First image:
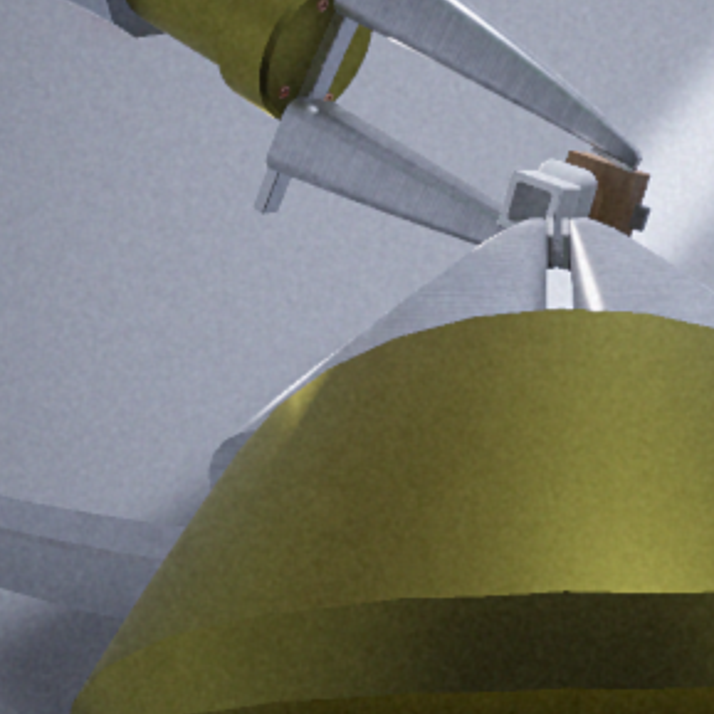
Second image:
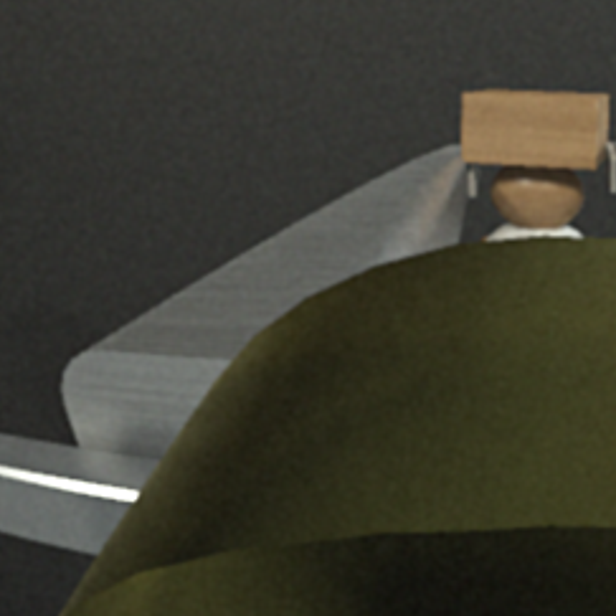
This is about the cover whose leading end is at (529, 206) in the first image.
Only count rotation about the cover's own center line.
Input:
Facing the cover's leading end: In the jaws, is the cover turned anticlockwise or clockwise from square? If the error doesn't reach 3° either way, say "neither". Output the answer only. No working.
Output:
Anticlockwise
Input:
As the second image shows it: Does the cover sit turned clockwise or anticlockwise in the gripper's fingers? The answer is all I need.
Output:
Clockwise
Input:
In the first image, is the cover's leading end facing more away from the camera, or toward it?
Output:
Toward
